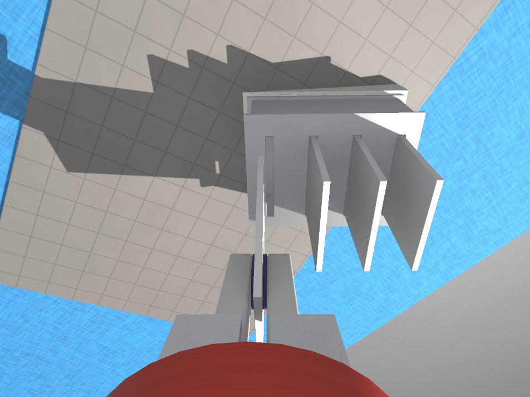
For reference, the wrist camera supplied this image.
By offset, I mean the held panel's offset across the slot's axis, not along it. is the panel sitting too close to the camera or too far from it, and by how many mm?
too far from the camera, 5 mm
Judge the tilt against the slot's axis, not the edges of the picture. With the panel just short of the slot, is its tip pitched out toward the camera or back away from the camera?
Out toward the camera
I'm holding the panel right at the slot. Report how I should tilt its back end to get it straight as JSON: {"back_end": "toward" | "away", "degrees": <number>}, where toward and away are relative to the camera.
{"back_end": "toward", "degrees": 12}
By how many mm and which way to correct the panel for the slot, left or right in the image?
5 mm right
